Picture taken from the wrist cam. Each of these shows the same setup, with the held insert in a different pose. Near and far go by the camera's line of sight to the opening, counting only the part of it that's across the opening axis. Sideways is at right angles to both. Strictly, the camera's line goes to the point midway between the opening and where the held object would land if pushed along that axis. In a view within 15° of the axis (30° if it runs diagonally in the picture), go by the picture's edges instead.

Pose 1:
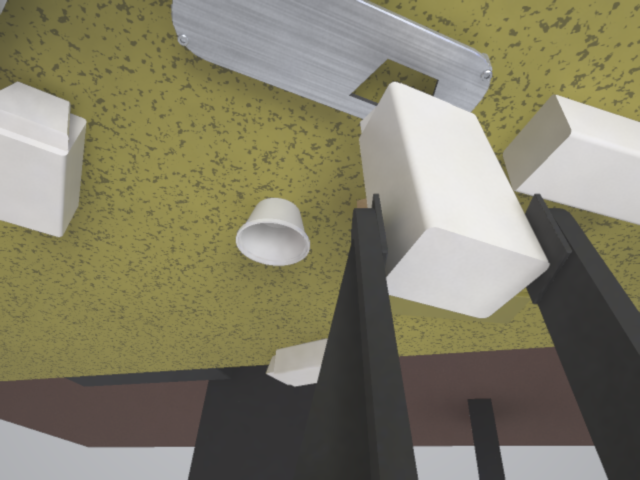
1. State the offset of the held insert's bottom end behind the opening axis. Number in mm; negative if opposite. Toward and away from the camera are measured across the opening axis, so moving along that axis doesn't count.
2

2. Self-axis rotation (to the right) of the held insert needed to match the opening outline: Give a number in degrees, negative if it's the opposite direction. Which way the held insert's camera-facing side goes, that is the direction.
-1
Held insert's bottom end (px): (411, 114)

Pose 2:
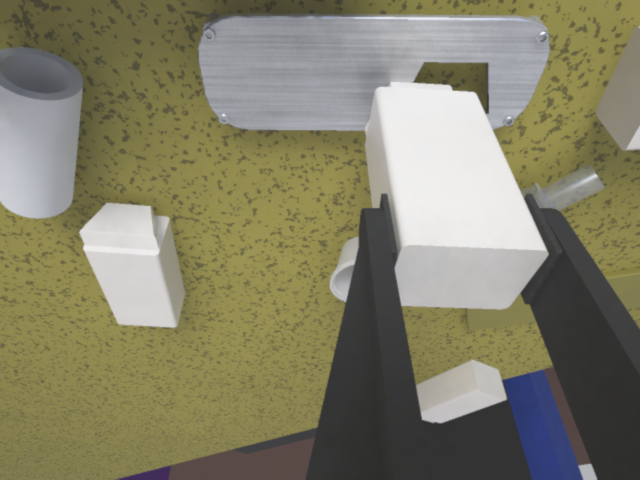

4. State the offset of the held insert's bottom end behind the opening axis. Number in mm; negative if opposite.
1

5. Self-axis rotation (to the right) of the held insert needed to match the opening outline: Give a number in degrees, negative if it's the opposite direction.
-3
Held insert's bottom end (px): (413, 106)

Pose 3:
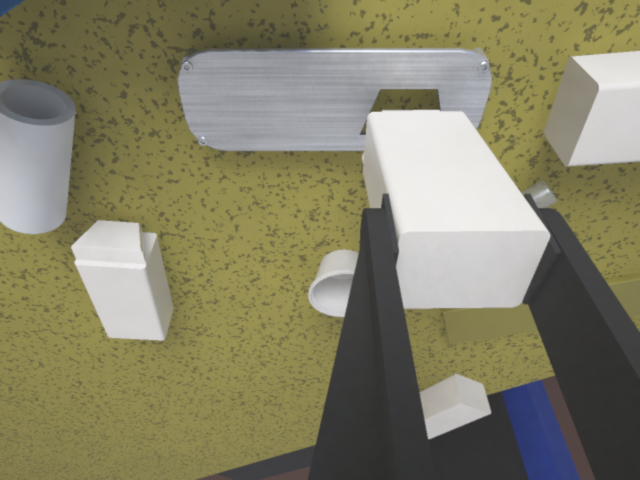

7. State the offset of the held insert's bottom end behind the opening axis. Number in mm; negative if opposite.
3

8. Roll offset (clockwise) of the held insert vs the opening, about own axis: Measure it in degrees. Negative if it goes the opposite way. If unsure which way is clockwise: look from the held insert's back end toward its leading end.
0
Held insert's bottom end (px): (406, 133)

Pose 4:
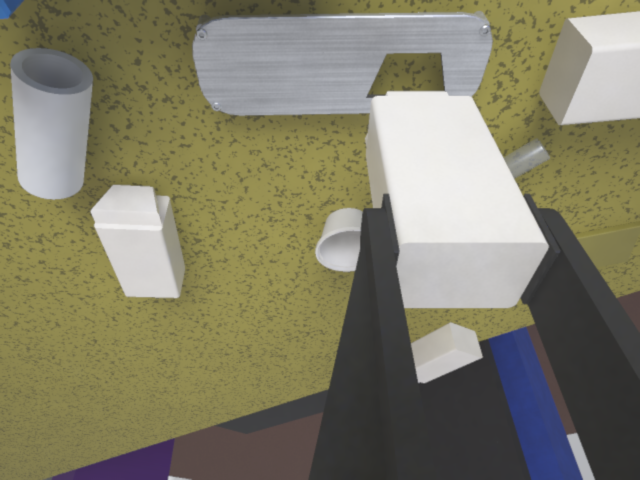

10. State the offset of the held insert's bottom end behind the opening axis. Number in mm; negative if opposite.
-2

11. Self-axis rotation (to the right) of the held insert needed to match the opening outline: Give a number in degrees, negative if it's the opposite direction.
0
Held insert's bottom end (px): (412, 114)

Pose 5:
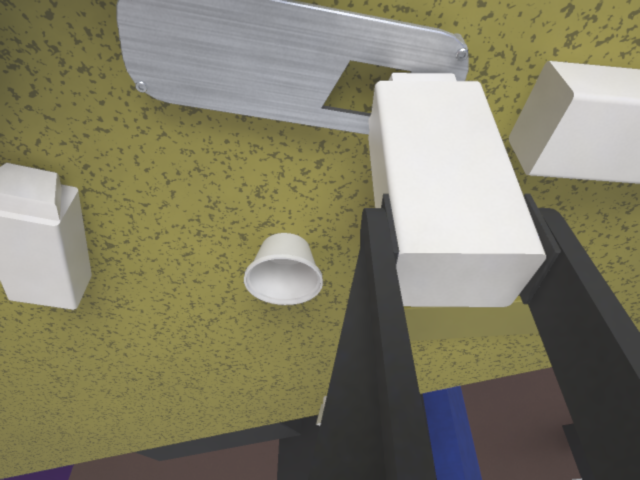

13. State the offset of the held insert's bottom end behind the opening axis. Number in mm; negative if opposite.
6

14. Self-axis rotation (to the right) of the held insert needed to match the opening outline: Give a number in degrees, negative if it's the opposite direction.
10
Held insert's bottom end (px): (417, 96)

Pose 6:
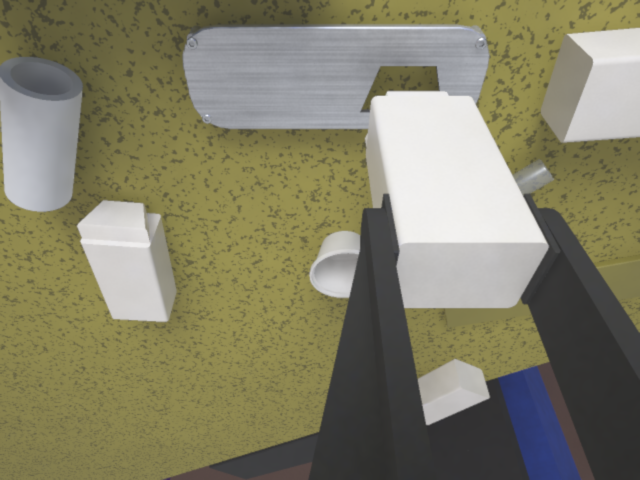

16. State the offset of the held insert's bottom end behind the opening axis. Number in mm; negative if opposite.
0

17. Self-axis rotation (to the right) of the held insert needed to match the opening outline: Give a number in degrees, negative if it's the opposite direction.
0
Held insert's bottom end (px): (412, 114)

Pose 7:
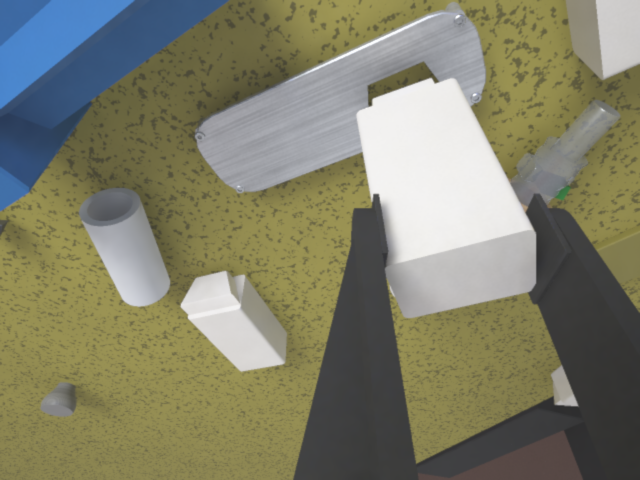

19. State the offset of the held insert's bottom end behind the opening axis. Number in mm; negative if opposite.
0

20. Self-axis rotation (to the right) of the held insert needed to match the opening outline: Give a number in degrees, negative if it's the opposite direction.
-4
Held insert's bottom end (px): (406, 109)

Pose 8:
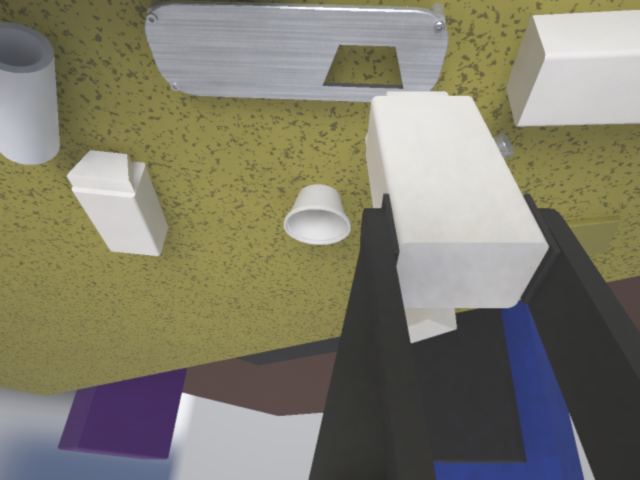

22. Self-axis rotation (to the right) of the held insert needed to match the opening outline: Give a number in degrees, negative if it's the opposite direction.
0
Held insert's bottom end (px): (412, 114)
